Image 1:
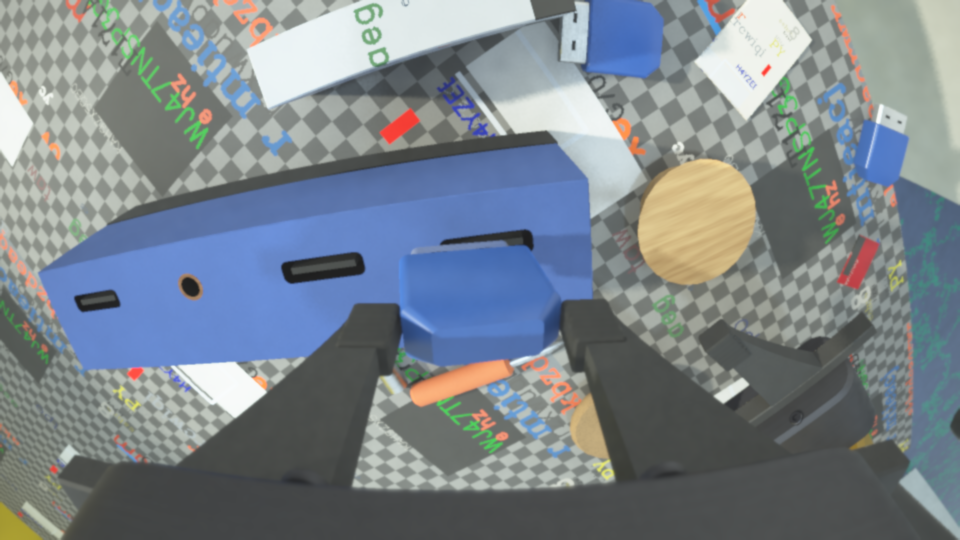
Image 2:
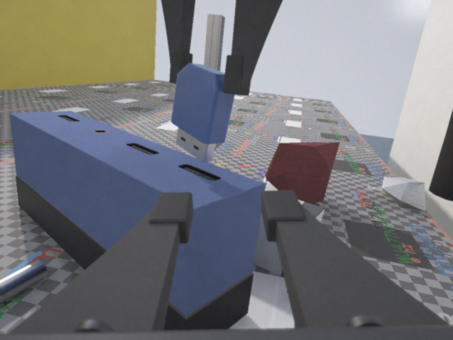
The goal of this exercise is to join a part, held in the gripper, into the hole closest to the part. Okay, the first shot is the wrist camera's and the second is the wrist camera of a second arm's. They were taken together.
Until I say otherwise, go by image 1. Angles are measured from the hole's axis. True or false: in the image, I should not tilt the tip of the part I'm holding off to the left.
True
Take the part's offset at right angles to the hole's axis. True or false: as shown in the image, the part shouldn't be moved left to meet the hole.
True
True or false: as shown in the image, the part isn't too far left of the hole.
False
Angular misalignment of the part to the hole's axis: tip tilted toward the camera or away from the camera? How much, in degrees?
away, 0.5°
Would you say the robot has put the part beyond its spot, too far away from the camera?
No
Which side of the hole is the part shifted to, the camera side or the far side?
The camera side, 1.2 mm.
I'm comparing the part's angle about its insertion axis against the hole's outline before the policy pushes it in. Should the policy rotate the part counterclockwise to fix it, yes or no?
Yes.
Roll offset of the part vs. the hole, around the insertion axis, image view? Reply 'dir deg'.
cw 6.4
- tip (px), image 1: [460, 255]
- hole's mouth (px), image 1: [486, 246]
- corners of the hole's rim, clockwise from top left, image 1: [438, 240], [532, 228], [534, 252], [442, 264]
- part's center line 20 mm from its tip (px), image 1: [472, 292]
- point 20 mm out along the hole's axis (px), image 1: [489, 280]
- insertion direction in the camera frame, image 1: [-0.02, -0.44, 0.90]
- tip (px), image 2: [193, 151]
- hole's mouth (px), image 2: [198, 172]
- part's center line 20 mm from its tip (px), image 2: [200, 112]
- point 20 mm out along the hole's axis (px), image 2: [202, 131]
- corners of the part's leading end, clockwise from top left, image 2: [174, 142], [184, 141], [214, 161], [203, 163]
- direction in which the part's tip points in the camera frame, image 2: [-0.20, 0.89, 0.40]
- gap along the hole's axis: 8.1 mm
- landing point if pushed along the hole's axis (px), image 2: [192, 167]
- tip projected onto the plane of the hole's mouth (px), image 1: [460, 243]
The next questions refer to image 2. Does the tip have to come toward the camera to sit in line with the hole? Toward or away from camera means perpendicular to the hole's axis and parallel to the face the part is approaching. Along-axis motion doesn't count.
yes
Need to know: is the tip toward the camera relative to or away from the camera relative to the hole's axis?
away
